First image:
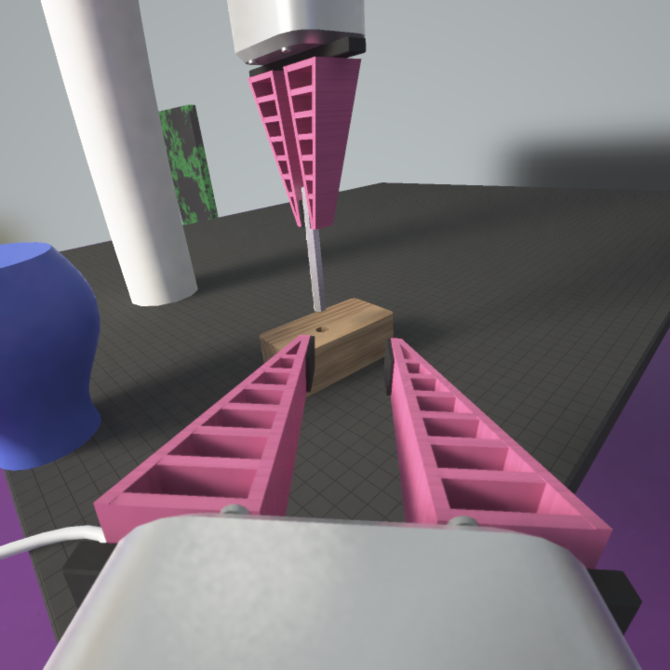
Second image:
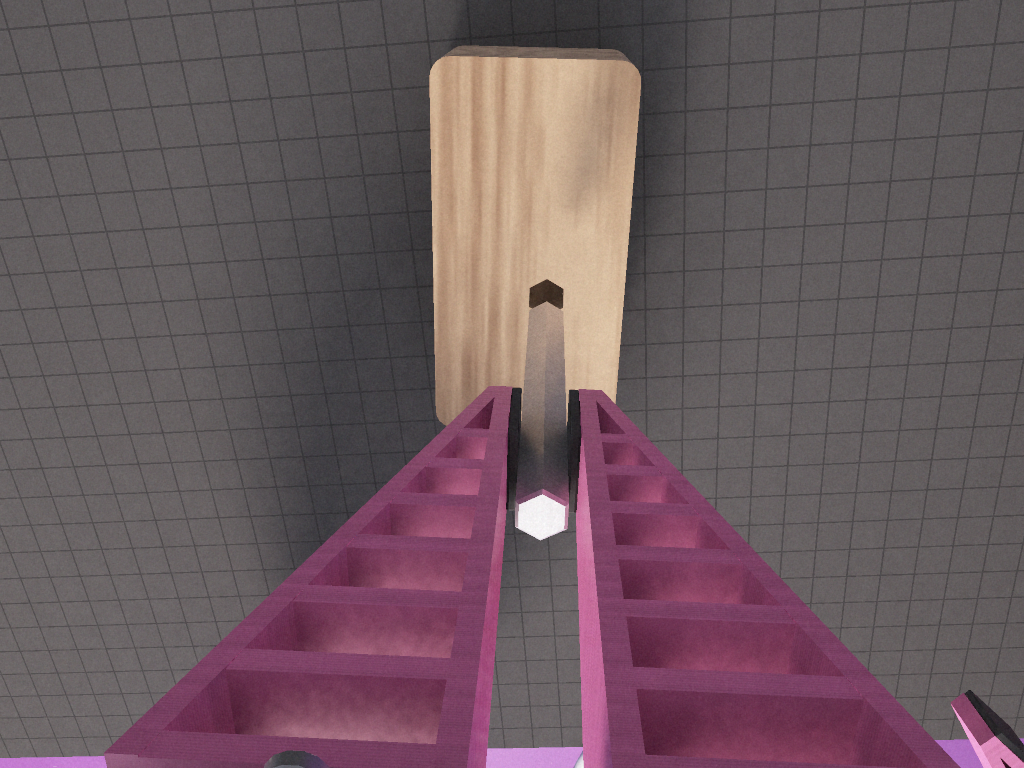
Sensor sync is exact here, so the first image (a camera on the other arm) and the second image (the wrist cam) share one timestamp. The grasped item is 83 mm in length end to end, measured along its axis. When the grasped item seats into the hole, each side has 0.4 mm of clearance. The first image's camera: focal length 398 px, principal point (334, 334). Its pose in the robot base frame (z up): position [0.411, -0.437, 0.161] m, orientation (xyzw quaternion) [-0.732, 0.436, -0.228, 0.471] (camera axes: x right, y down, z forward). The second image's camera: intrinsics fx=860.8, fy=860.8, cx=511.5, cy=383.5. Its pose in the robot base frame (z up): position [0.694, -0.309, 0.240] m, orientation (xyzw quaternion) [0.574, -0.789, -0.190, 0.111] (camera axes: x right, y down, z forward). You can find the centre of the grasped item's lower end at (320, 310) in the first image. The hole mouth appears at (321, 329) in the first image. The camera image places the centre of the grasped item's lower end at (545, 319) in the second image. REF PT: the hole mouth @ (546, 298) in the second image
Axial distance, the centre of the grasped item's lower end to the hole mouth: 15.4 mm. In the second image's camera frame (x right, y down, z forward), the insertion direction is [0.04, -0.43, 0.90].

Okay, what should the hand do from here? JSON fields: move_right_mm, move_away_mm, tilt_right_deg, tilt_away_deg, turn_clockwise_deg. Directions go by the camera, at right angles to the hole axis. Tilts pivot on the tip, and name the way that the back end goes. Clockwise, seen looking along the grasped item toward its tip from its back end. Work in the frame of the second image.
{"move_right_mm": 0.0, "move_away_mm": 0.2, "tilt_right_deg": 0, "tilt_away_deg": 0, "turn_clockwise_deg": 0}

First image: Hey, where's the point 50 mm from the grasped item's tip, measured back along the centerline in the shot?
(313, 240)

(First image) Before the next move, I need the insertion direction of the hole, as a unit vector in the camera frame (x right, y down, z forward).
[0.08, 0.89, 0.45]

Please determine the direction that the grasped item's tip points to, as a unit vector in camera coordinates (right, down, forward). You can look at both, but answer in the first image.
[0.08, 0.89, 0.45]

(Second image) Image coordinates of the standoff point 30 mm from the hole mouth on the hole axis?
(545, 343)

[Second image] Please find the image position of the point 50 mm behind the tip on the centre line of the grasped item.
(543, 415)

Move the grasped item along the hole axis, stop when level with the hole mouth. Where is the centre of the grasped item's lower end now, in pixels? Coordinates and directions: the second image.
(546, 297)

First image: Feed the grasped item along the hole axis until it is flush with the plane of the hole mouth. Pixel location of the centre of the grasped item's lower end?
(322, 329)
